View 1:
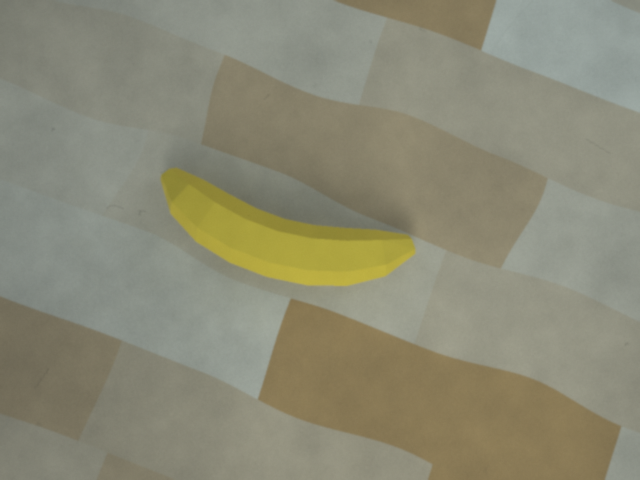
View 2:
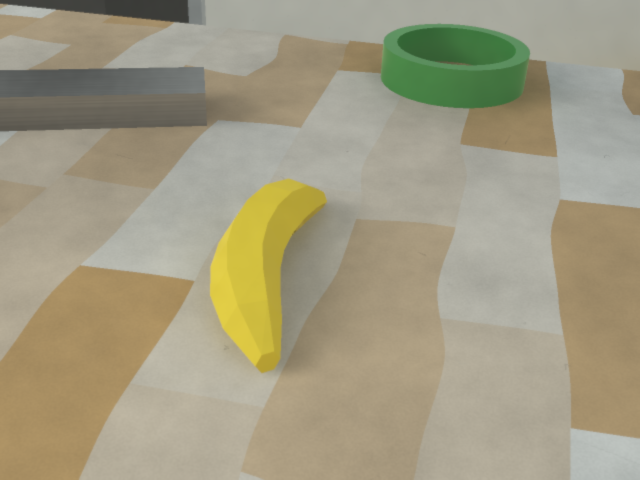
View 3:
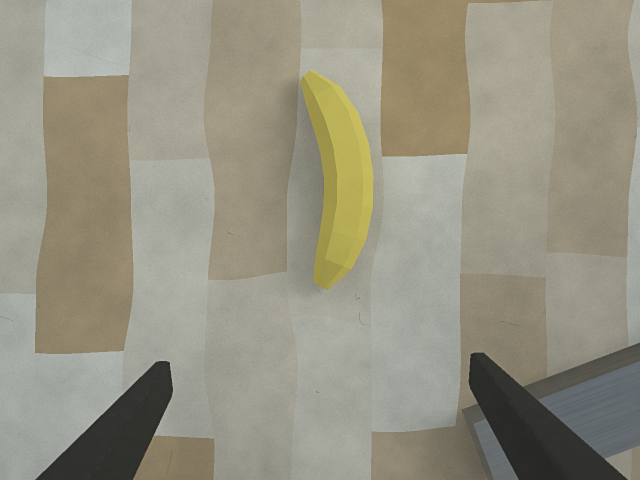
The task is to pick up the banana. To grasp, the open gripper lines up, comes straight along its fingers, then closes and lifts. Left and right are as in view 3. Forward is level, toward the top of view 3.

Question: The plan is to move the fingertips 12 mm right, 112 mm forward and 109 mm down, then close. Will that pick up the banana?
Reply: No.
